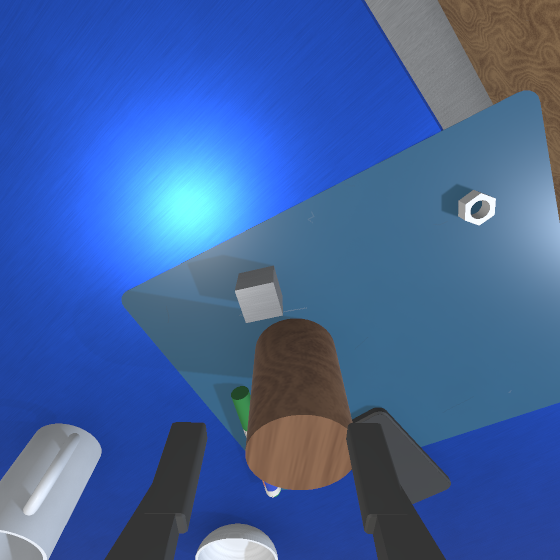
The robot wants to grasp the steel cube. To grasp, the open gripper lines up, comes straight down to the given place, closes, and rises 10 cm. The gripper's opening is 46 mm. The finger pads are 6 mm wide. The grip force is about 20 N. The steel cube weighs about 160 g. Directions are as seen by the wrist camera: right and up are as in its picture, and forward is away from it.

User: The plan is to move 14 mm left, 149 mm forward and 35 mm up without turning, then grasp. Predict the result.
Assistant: It's held firmly, and lifts cleanly.

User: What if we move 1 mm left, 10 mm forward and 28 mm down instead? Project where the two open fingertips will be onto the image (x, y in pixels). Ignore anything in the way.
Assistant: (210, 496) and (338, 496)

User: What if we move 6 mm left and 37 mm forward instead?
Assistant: (209, 394) and (315, 394)

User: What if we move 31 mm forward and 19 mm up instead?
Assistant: (222, 352) and (332, 353)

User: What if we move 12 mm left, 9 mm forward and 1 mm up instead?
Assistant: (179, 417) and (308, 418)

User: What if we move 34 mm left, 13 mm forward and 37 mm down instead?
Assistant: (120, 517) and (246, 518)
